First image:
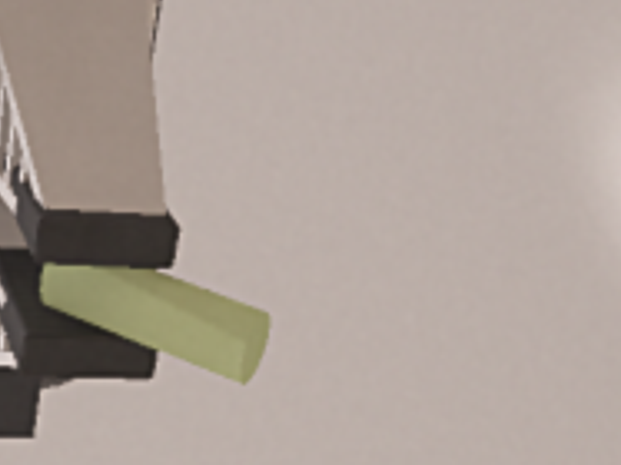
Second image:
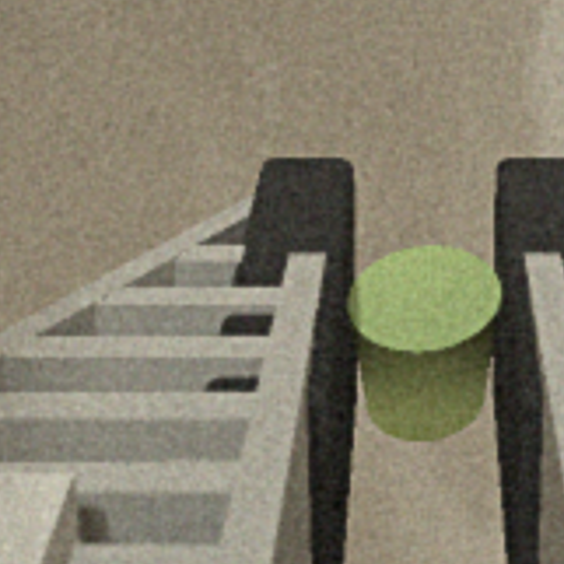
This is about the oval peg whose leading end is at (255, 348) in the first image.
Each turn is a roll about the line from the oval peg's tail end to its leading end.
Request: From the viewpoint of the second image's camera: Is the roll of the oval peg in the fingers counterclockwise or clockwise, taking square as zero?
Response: Counterclockwise

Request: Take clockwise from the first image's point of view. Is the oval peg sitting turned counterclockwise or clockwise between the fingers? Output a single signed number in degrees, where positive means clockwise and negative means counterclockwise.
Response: 8

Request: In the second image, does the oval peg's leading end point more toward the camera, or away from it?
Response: Away

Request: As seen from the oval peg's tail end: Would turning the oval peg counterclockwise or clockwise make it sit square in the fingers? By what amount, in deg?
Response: Clockwise, 8 degrees
